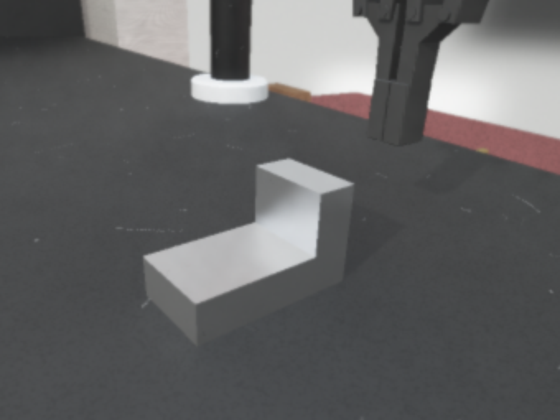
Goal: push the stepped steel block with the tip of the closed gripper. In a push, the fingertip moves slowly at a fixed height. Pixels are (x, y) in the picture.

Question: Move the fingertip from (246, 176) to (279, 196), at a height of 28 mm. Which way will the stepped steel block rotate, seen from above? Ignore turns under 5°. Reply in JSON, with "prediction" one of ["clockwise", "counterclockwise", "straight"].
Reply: {"prediction": "clockwise"}
